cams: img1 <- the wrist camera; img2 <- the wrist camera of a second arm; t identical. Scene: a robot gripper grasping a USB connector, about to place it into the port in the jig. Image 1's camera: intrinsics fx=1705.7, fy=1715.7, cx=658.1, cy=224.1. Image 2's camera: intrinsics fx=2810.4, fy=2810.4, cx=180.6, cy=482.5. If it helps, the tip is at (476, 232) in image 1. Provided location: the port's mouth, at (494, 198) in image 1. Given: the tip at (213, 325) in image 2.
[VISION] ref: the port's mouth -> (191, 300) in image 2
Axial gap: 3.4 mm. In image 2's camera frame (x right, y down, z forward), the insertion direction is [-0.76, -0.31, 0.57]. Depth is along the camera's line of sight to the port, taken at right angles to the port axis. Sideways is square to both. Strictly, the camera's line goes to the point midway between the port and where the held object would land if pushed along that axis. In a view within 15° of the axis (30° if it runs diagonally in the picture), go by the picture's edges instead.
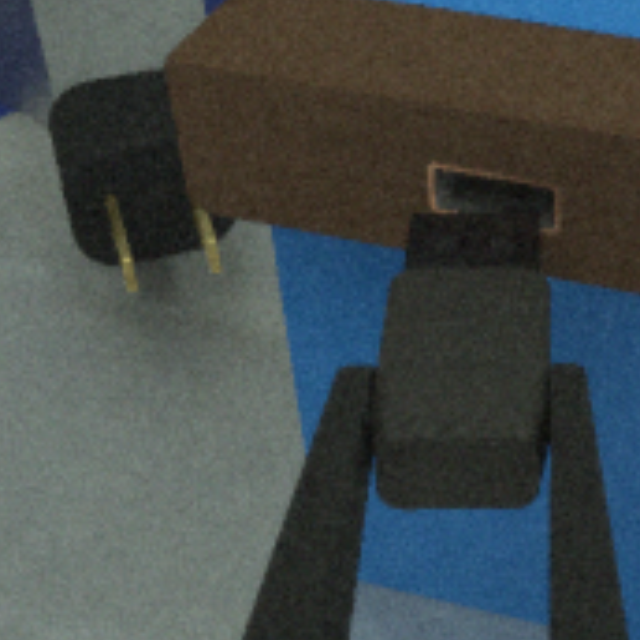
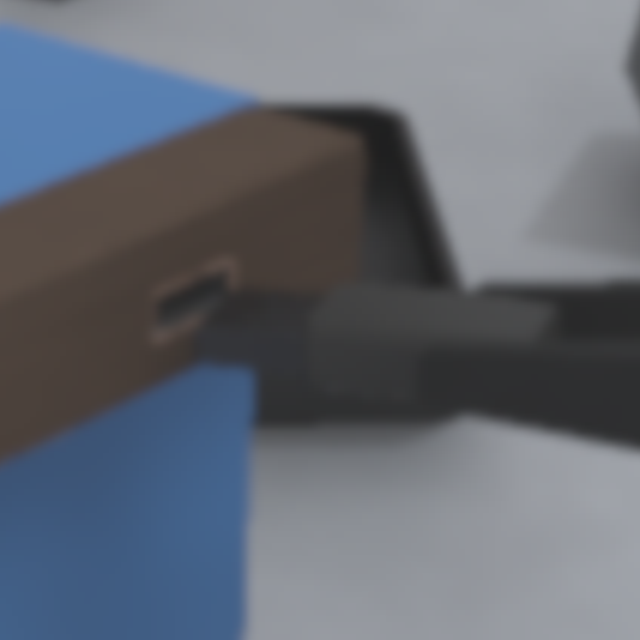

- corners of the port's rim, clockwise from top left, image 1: (432, 167), (554, 188), (555, 229), (435, 208)
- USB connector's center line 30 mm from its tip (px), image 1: (460, 429)
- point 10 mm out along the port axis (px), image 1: (454, 259)
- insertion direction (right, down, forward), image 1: [0.28, -0.56, 0.78]
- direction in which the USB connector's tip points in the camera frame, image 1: [-0.05, -0.51, 0.86]
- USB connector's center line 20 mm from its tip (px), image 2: (396, 341)
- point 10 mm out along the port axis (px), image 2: (266, 326)
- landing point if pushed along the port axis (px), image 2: (188, 316)
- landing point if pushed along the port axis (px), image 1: (489, 211)
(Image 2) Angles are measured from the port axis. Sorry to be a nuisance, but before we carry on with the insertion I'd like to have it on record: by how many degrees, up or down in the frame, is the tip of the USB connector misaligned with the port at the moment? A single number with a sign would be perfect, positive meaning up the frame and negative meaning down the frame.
-14°
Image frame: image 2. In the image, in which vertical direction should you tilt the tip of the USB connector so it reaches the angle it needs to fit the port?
Up
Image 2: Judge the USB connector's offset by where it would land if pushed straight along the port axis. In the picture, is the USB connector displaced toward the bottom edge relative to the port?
Yes
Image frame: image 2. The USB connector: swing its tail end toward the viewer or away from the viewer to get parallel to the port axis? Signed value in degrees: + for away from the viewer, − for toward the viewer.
-15
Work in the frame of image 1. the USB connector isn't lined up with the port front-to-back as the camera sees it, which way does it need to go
forward, toward the camera
